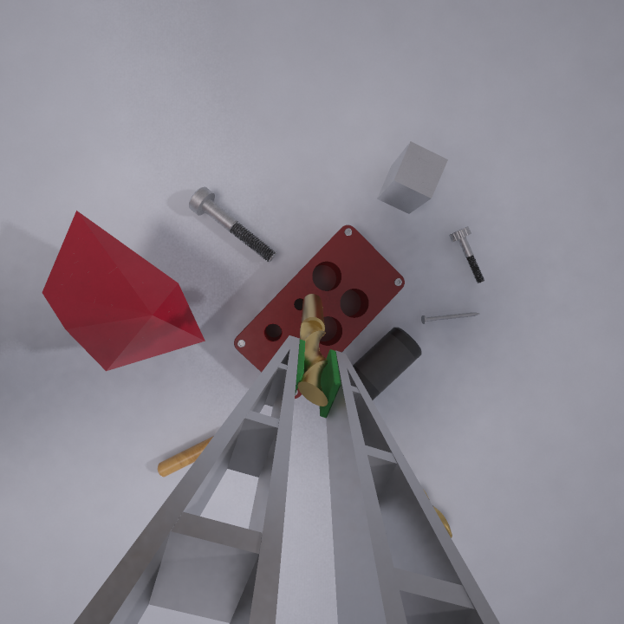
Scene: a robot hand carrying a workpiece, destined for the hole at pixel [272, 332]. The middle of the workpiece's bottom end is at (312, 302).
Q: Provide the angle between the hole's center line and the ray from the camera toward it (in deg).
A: 6 degrees
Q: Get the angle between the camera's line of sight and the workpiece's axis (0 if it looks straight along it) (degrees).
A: 16 degrees
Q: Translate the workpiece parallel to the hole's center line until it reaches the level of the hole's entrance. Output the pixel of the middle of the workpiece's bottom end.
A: (307, 302)
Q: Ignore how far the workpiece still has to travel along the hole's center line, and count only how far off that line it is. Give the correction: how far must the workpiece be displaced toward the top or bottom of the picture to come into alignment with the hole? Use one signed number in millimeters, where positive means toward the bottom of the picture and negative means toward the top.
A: +20.3 mm
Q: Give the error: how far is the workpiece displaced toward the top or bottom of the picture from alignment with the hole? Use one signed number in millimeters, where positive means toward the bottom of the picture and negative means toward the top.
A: -20.3 mm
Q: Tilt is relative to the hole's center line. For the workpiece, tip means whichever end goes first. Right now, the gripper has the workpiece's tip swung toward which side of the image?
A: Right
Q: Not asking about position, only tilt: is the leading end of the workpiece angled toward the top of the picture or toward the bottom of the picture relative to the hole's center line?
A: up
